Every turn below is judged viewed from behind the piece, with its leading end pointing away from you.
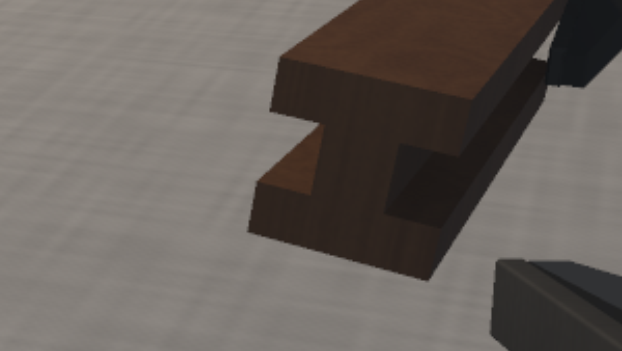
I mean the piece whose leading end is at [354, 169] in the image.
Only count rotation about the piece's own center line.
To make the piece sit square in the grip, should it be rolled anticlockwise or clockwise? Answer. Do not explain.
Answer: clockwise
